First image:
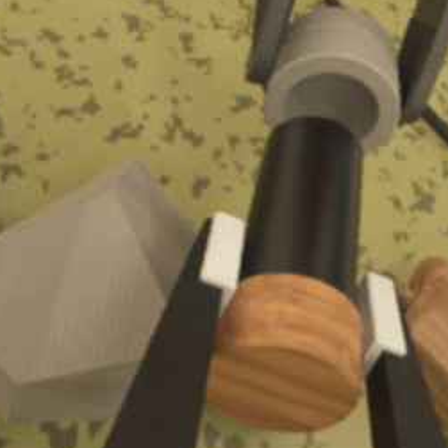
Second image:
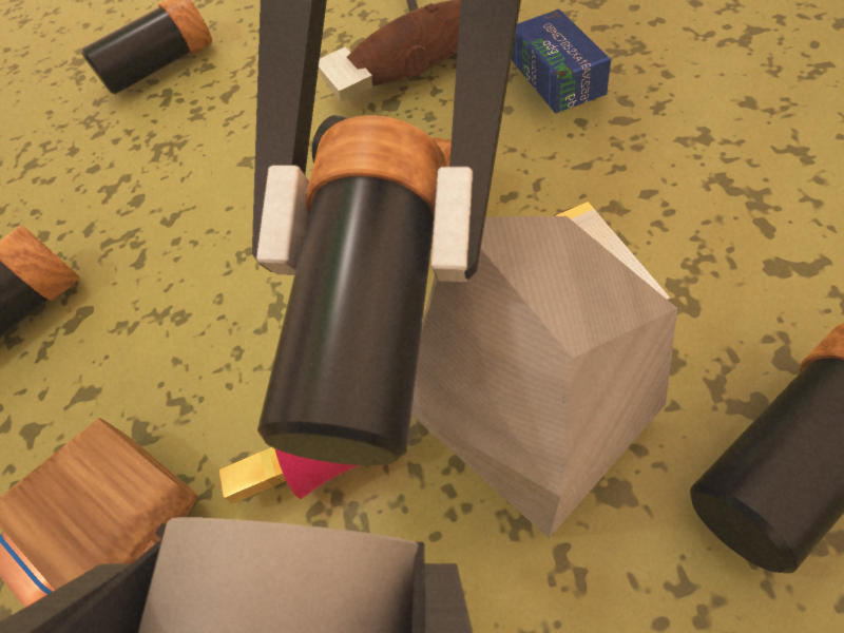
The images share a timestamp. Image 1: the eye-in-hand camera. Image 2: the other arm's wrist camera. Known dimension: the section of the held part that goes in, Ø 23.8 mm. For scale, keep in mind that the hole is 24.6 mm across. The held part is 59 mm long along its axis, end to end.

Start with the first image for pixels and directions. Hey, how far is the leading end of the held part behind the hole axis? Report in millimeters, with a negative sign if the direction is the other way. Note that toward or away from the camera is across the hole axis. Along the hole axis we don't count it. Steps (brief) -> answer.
The first image: tip at x=314, y=150, hole at x=331, y=111
The second image: tip at x=331, y=451, hole at x=297, y=532
Let g be the gap along the axis, d the offset away from the first image's camera, and s the offset to the right in the first image
s ≈ -3.3 mm
In the first image it looks 9.7 mm out along the axis: 0.62 g + 0.78 d + 0.01 s = 9.7
In the second image it looks 12.4 mm out along the axis: 1.0 g - 0.05 d = 12.4
Solving: g = 12.5 mm, d = 2.5 mm
Answer: 2.5
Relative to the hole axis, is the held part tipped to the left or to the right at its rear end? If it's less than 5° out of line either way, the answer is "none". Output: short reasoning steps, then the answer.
Tip at x=314, y=150
50 mm back along its center line: x=285, y=342
If it were straight, that would be at x=294, y=343
The difference has a component of 8.6 px to the left
At about 5.69 px/mm, that's 8.6 / 5.69 = 1.5 mm
Its rear end leans asin(1.5 / 50) = 2° that way, so its tip points to the right
Answer: none
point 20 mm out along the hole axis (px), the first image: x=327, y=166
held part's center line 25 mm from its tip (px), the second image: x=356, y=310
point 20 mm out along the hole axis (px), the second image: x=319, y=398
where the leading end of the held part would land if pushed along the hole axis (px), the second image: x=318, y=535
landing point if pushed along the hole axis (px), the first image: x=317, y=117
